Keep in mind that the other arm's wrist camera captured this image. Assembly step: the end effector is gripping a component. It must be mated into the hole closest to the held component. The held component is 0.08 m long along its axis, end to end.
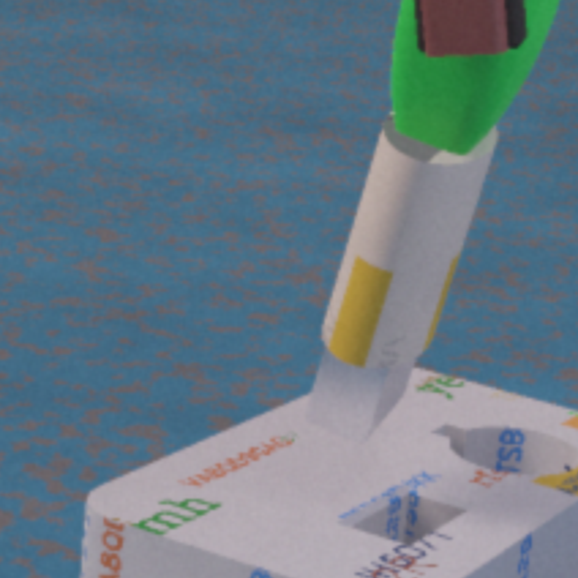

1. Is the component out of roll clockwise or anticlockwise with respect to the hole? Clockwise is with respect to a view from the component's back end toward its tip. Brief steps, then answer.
Across its tip, its midline runs from [326, 397] to [382, 421]
Matched to the hole, that would run from [329, 395] to [380, 423]
So it's rolled about 13° anticlockwise
So: Anticlockwise

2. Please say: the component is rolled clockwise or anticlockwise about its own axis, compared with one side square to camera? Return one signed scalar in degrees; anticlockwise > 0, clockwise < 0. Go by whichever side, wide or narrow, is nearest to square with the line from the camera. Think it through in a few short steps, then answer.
Across its tip, its midline runs from [326, 397] to [382, 421]
Square to the camera, that would run from [324, 400] to [384, 418]
So it's rolled about 11° clockwise
So: -11

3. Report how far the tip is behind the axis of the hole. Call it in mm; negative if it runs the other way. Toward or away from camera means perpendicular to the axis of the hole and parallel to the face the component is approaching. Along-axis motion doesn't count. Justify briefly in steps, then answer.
Tip at [354, 409], hole at [408, 513]
Gap along the axis ≈ 11.8 mm
Pushed straight in, it lands at [345, 491]
Its miss has a component of 15.4 px away from the viewer
Scale that way ≈ 2.76 px/mm
Offset = 15.4 / 2.76 = 5.6 mm
So: 5.6

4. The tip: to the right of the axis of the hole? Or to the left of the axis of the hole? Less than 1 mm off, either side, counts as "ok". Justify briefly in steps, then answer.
Tip at [354, 409], hole at [408, 513]
Gap along the axis ≈ 11.8 mm
Pushed straight in, it lands at [345, 491]
Its miss has a component of 65.4 px to the left
Scale that way ≈ 7.46 px/mm
Offset = 65.4 / 7.46 = 8.8 mm
So: Left

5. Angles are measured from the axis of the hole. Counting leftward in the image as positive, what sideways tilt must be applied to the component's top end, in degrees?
10°

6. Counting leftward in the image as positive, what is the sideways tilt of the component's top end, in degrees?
-10°

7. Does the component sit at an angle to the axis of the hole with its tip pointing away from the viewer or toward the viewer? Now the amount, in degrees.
9 deg away

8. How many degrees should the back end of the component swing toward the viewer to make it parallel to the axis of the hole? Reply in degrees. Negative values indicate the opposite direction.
-9

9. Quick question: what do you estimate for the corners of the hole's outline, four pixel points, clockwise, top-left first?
[345, 522], [410, 486], [469, 504], [407, 541]

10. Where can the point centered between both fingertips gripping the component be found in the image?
[491, 30]

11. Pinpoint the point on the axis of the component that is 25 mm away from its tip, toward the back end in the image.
[405, 245]

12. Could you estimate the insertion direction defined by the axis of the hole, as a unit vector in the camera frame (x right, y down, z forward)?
[-0.13, 0.96, 0.25]

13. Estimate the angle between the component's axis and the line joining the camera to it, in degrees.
62

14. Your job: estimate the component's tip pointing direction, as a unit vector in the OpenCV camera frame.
[-0.31, 0.88, 0.37]

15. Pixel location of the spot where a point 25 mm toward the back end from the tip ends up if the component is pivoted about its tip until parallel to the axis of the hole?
[374, 230]
